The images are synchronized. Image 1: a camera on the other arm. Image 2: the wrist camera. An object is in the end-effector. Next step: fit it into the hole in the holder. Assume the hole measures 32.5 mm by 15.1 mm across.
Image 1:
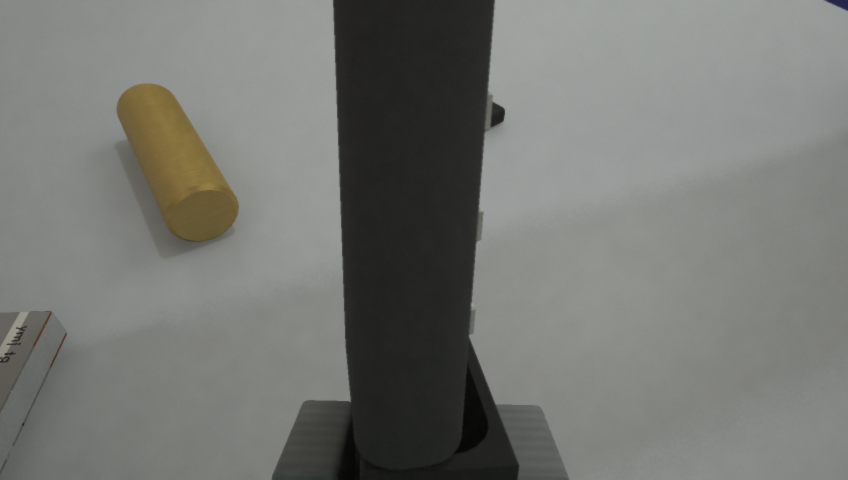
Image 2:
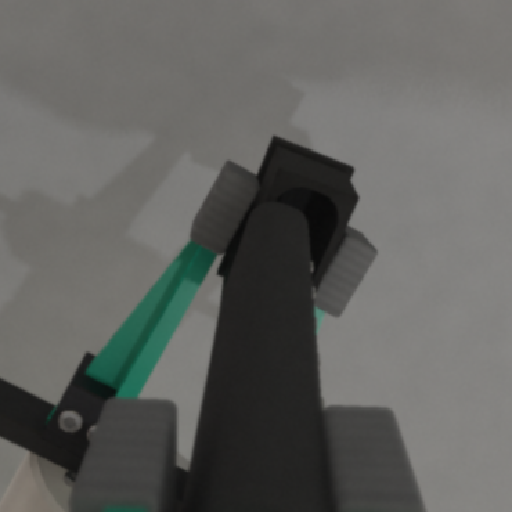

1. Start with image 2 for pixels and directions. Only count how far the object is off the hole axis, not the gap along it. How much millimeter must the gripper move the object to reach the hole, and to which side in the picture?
5.6 mm to the right
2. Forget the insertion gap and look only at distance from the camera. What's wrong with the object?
Too far from the camera.
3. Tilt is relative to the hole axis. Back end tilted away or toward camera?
away
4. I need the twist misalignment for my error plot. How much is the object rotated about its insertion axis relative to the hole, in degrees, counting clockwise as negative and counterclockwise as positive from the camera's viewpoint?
4°
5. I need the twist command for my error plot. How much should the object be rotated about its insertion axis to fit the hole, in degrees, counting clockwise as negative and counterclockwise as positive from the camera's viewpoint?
-4°
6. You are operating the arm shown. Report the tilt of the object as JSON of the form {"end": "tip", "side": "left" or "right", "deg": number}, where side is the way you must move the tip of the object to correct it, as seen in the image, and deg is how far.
{"end": "tip", "side": "left", "deg": 2}
